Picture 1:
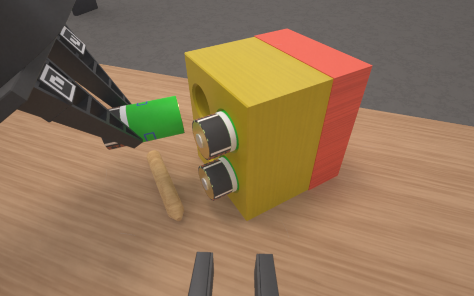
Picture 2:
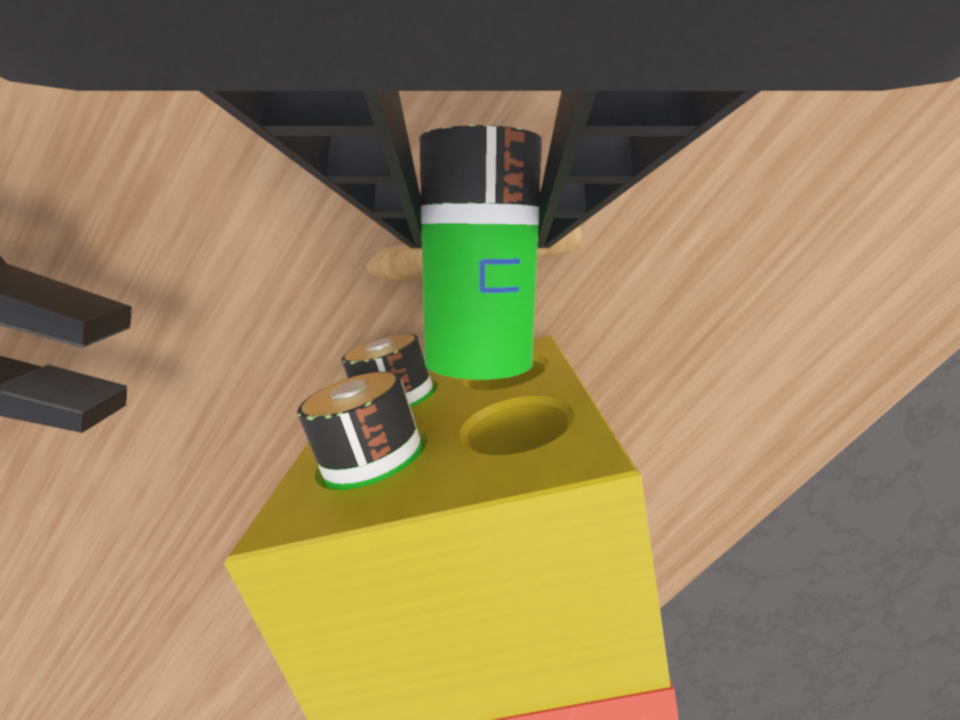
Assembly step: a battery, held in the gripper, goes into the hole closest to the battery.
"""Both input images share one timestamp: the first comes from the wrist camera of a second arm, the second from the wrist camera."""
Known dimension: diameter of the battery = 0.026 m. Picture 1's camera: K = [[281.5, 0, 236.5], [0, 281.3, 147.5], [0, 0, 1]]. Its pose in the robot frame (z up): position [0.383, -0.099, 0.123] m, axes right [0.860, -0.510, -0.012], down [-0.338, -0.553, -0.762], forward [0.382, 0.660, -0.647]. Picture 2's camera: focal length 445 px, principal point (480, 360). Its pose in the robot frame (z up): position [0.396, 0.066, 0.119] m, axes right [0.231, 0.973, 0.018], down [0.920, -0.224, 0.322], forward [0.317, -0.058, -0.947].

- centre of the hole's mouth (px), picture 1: (200, 103)
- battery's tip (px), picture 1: (180, 114)
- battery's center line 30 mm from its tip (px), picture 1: (135, 123)
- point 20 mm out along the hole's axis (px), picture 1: (174, 111)
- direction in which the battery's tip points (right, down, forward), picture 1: [0.96, -0.23, 0.18]
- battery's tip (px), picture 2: (478, 363)
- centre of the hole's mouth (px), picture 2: (515, 422)
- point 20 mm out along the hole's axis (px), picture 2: (498, 349)
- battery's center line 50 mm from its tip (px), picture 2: (480, 138)
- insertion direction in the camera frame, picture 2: [0.23, 0.92, 0.32]
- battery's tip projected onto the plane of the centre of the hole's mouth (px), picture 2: (494, 427)
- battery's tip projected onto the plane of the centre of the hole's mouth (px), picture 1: (204, 107)
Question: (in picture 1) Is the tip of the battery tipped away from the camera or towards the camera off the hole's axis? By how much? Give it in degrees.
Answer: towards, 13°
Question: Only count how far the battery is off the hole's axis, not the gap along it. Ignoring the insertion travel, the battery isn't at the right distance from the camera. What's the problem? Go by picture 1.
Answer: It's too close to the camera.
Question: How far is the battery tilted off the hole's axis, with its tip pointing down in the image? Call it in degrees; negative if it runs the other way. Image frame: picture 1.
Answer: 5
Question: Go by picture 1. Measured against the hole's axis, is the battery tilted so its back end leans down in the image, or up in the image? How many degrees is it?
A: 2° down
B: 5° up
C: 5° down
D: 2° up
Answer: B
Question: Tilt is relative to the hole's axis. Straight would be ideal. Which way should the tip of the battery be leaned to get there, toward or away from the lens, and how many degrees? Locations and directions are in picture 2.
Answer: Away from the lens, 2°
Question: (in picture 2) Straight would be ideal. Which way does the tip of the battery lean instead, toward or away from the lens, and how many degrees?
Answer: Toward the lens, 2°
